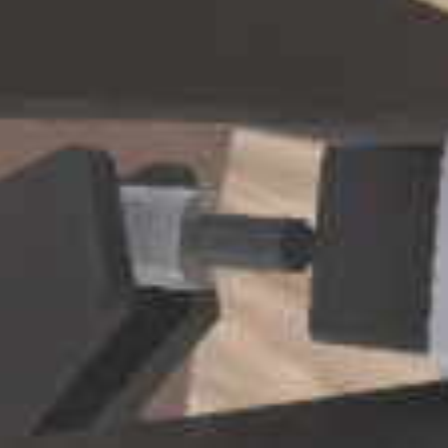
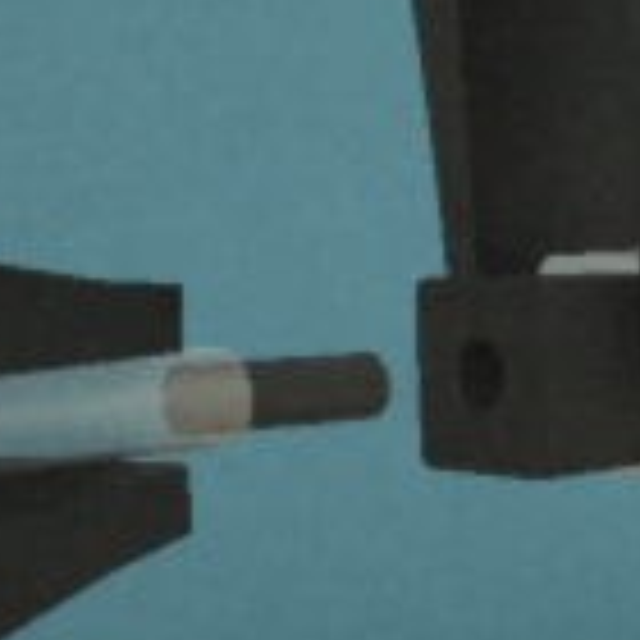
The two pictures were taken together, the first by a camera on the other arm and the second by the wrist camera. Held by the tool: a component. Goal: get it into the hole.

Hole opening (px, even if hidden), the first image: (380, 250)
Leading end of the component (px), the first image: (298, 245)
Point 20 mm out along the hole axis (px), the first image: (225, 241)
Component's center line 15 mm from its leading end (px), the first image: (192, 239)
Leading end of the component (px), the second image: (371, 385)
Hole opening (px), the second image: (478, 376)
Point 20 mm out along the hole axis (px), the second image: (252, 394)
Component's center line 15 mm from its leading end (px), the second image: (188, 399)
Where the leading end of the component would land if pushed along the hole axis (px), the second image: (478, 376)
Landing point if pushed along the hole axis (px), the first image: (380, 250)
